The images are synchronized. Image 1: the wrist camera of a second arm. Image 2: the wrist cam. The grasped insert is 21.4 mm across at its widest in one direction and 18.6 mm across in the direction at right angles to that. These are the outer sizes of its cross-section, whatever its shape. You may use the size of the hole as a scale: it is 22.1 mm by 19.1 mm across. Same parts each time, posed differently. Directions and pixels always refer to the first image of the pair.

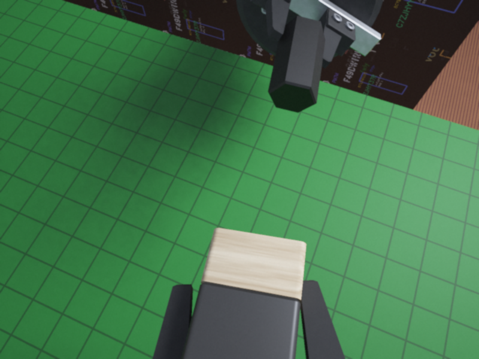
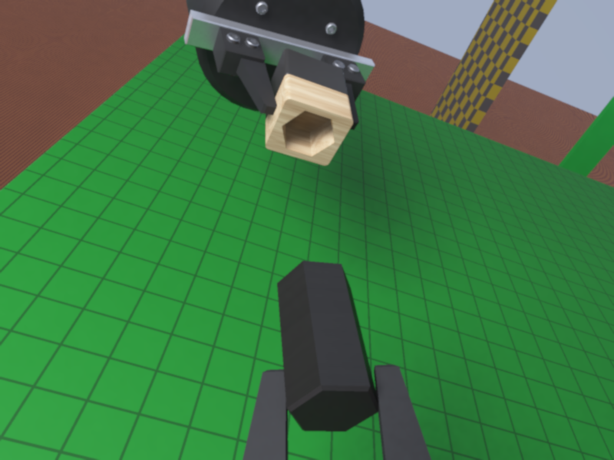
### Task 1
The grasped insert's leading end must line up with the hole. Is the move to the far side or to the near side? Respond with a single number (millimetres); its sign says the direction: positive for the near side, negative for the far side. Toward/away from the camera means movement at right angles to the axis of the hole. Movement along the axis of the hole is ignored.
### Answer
-1.1

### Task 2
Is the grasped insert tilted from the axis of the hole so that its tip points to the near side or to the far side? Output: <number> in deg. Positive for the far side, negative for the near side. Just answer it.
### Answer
10

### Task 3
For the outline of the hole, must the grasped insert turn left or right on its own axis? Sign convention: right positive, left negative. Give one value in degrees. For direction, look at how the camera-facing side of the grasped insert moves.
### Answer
-10

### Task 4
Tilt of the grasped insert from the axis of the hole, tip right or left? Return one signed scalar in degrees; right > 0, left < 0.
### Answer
-1

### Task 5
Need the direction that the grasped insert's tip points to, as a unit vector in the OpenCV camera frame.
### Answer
[-0.20, 0.89, -0.40]

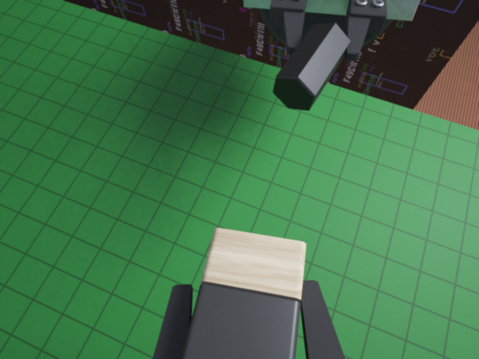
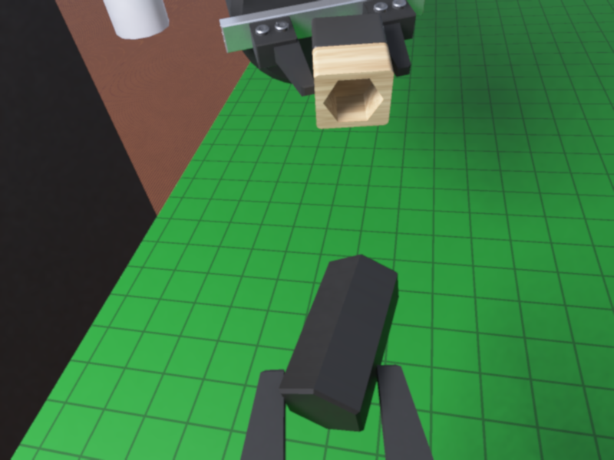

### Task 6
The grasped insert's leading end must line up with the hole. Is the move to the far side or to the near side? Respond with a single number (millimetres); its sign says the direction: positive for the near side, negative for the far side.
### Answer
-0.5

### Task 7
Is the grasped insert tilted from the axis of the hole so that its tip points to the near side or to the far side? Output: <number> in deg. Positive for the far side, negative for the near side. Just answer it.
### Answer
7

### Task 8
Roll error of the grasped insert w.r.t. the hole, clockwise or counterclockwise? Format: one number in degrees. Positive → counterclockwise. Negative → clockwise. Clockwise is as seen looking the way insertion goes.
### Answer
-22

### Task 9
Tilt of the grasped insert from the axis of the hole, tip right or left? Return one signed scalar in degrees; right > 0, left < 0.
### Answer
-20

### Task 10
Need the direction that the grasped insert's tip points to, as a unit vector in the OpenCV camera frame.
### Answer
[-0.52, 0.76, -0.39]

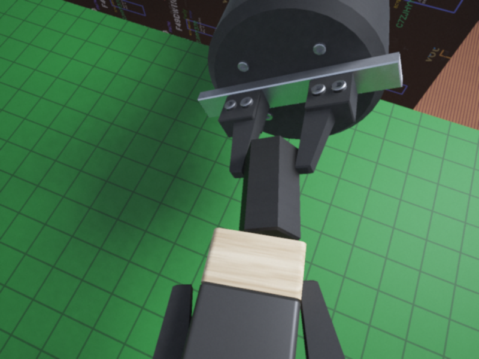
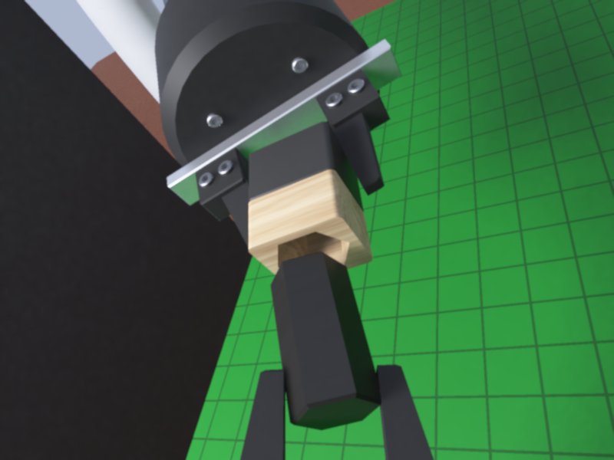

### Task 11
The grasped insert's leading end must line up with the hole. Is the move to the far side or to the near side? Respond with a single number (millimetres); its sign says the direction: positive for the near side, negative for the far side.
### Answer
1.4

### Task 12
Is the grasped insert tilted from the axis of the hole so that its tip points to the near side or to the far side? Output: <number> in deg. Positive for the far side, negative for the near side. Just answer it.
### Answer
0

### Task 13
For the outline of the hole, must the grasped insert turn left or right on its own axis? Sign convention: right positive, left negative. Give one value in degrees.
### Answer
17

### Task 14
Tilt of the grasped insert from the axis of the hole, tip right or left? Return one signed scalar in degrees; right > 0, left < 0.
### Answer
6

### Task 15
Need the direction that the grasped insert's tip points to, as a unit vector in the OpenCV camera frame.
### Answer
[-0.08, 0.82, -0.56]

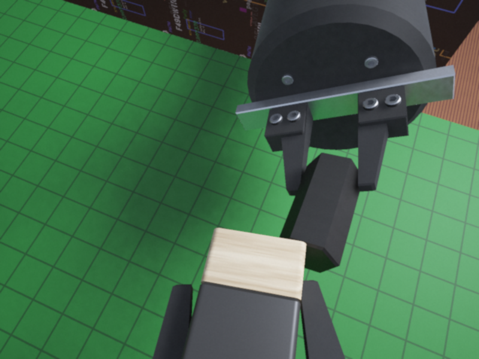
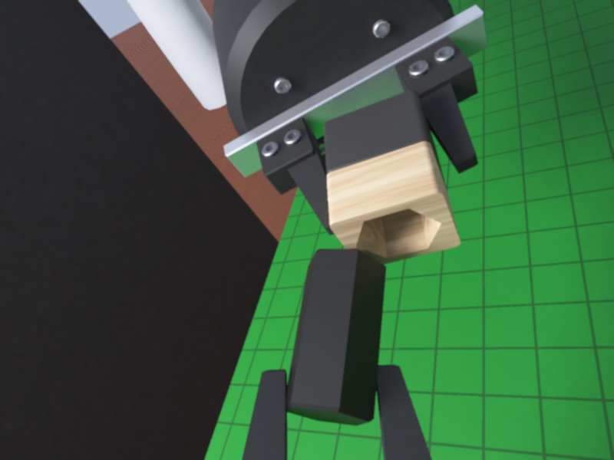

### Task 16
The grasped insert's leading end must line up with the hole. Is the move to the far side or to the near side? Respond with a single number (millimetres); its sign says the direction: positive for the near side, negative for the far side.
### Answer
4.1

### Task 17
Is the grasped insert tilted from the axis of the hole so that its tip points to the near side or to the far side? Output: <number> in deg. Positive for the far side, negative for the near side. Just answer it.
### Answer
-1

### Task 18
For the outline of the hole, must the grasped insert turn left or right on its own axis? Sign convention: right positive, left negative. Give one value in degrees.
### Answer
7

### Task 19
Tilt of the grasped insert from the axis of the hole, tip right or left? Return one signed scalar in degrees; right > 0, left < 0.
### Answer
-12

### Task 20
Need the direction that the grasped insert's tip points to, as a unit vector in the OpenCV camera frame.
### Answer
[-0.39, 0.76, -0.52]
